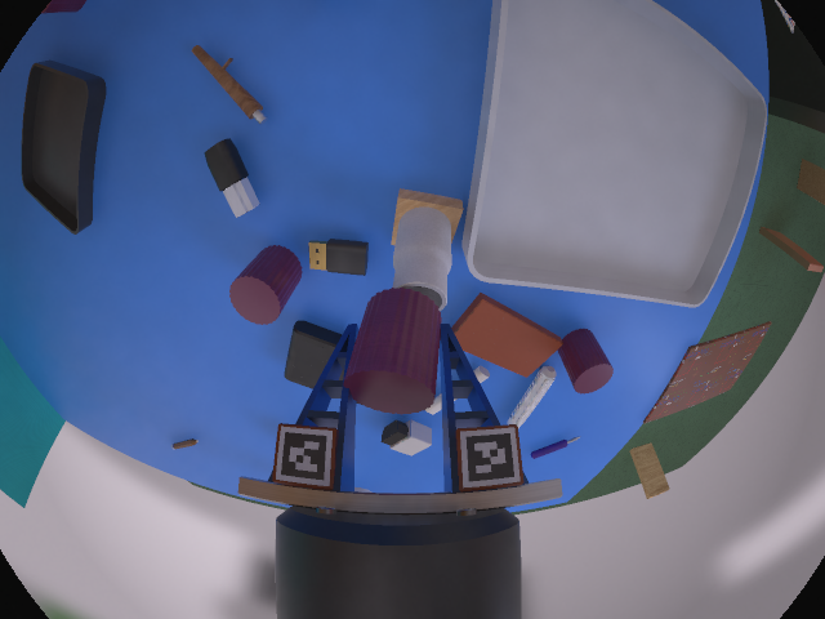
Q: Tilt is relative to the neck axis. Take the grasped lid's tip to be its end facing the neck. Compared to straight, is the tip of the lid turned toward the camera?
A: No
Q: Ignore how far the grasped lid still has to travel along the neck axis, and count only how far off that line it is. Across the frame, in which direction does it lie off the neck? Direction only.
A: left
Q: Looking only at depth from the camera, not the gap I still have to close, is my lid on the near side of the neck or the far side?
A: It's on the far side.
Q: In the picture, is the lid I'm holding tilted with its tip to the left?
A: No
